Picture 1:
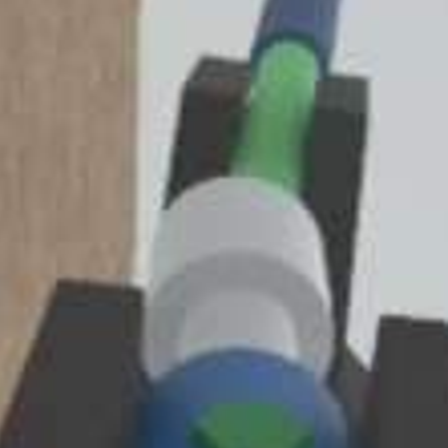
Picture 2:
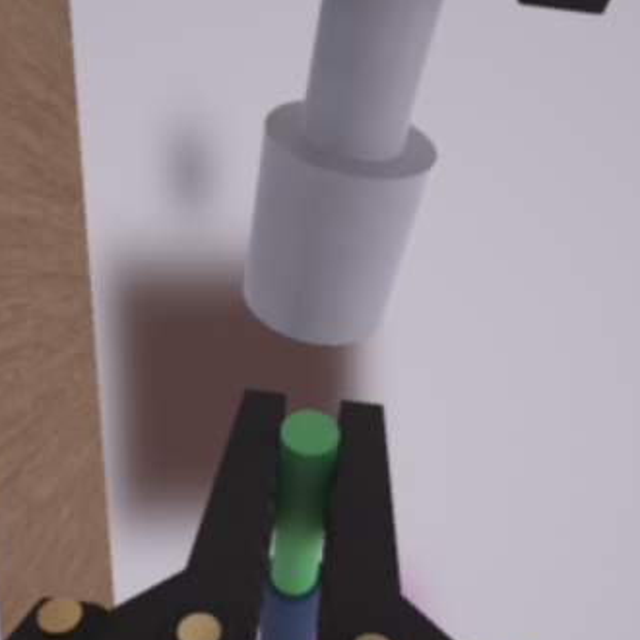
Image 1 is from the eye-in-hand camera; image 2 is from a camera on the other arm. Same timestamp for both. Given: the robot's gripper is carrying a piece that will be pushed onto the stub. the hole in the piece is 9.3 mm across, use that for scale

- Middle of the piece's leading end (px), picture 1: (236, 257)
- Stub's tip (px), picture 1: (262, 193)
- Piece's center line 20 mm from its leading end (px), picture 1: (237, 339)
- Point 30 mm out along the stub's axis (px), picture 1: (237, 314)
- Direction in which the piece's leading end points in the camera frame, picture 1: [-0.01, -0.47, 0.88]
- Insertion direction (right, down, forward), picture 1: [0.09, -0.53, 0.84]
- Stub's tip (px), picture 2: (310, 432)
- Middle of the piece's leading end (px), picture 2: (315, 299)
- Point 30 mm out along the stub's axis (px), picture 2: (329, 261)
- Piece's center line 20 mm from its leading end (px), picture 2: (350, 140)
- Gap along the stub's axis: 22.3 mm
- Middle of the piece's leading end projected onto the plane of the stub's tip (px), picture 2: (303, 418)
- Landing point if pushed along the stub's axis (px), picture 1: (255, 172)
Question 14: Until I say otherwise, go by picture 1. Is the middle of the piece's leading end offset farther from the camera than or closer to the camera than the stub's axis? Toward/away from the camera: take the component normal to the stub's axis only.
Closer
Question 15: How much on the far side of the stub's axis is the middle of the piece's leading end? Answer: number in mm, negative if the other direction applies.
-2.4
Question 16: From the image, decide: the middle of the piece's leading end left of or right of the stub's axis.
Left
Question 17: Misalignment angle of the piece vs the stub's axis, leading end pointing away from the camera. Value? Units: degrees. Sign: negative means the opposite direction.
+5
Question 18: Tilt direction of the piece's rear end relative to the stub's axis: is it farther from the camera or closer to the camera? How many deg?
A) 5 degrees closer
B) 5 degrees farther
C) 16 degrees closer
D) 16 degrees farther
A
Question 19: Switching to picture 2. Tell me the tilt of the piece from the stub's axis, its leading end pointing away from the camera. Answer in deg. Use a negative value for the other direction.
-5
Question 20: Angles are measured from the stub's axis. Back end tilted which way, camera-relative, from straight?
Away from the camera.
